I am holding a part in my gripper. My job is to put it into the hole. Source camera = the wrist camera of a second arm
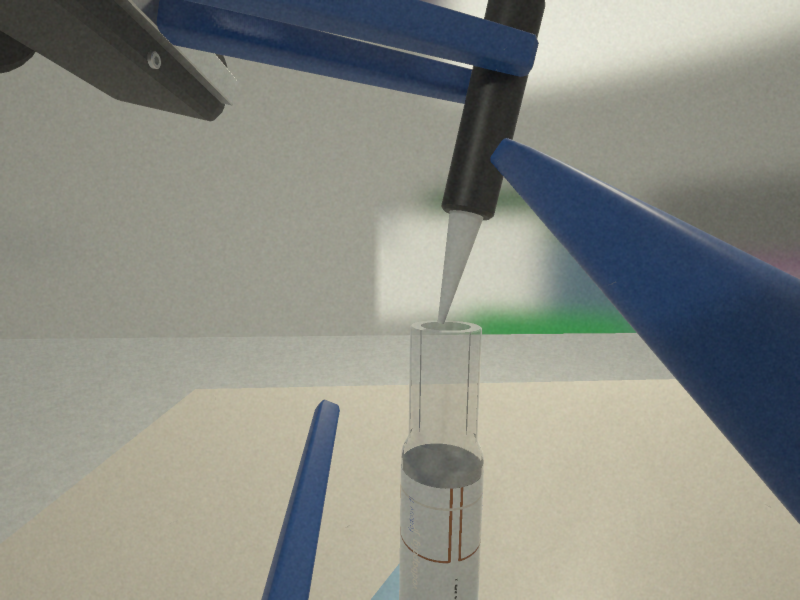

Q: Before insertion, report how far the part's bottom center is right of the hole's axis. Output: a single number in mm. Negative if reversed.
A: -1.5
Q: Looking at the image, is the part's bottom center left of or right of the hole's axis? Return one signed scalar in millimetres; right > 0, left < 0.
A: -1.5
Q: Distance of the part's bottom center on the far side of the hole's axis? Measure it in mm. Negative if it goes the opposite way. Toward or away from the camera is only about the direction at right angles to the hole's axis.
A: 2.4
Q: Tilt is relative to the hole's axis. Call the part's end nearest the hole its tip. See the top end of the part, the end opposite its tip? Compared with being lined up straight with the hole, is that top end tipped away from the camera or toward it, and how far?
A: Away from the camera, 3 degrees.
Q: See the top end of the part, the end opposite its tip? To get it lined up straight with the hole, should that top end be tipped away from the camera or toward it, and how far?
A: Toward the camera, 3 degrees.
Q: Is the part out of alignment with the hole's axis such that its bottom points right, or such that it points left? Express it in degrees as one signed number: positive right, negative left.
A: -12
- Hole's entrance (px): [445, 325]
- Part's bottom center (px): [440, 323]
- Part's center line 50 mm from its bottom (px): [479, 160]
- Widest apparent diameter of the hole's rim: 50 px
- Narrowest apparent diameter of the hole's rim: 9 px
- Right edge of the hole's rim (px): [470, 326]
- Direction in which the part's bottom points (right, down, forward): [-0.21, 0.97, 0.12]
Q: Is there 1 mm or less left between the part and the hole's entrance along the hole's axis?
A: Yes
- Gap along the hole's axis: 0.4 mm
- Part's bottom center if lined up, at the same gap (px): [445, 324]
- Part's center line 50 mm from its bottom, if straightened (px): [445, 155]
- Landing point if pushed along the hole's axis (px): [440, 324]
